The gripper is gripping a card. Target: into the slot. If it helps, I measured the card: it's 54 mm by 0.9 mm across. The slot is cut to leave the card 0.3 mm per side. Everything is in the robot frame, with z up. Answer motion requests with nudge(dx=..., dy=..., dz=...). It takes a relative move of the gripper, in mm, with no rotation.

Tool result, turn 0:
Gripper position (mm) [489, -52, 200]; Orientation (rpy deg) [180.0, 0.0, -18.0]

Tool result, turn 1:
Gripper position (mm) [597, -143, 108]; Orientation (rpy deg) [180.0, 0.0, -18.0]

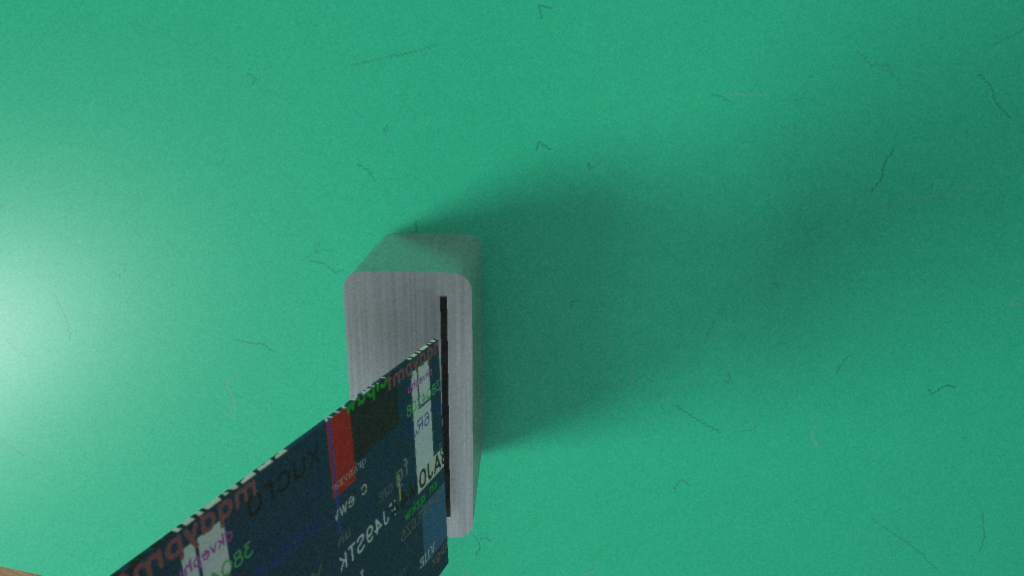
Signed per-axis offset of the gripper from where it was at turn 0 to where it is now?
[108, -91, -92]
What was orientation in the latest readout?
[180.0, 0.0, -18.0]
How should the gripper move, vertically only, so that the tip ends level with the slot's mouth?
nudge(dx=0, dy=0, dz=-10)
